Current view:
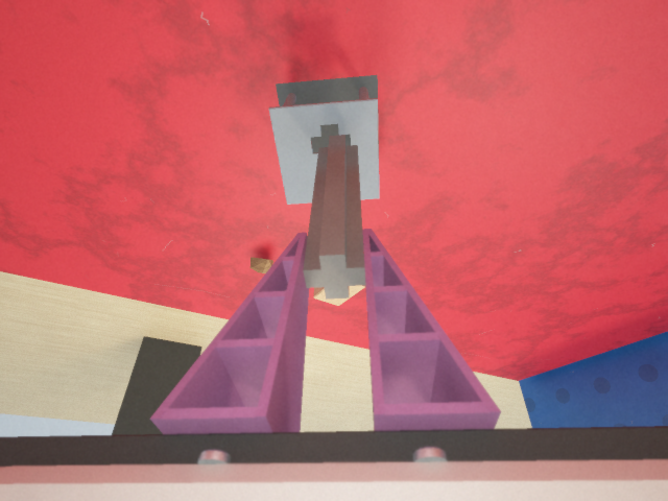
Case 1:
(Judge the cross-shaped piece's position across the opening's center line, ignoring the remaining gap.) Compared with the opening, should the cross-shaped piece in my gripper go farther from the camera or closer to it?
It should go closer to the camera.
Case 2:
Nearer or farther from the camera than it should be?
farther
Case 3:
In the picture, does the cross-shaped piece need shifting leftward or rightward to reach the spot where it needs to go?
It needs shifting leftward.
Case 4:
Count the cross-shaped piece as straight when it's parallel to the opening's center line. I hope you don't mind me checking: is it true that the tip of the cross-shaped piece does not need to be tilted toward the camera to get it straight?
Yes
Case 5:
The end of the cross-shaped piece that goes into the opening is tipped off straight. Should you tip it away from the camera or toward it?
away
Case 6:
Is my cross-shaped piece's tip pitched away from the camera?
No.
